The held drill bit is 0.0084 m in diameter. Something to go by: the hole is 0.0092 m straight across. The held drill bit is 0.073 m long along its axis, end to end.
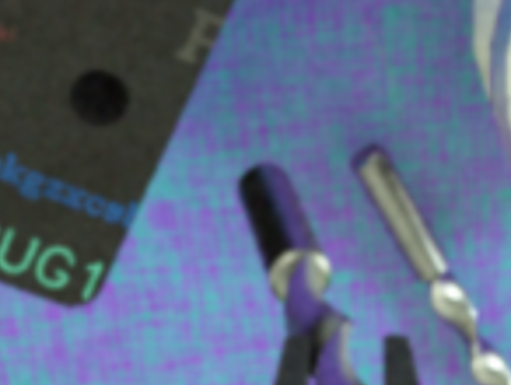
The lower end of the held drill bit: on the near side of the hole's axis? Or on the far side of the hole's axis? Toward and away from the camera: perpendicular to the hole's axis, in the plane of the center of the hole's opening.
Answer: far side
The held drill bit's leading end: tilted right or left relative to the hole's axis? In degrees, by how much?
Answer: left, 6 degrees
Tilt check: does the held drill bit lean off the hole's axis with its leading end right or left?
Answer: left
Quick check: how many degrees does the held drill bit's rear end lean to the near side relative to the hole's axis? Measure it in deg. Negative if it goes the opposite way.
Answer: 1
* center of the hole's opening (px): [99, 98]
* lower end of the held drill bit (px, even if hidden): [263, 187]
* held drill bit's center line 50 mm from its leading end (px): [325, 342]
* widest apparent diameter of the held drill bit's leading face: 44 px
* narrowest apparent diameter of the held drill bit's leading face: 40 px
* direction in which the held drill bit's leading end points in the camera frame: [-0.20, -0.44, 0.87]
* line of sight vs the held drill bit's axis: 24 degrees
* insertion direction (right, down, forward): [-0.09, -0.46, 0.89]
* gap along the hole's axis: 1.28 cm
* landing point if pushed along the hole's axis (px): [260, 155]
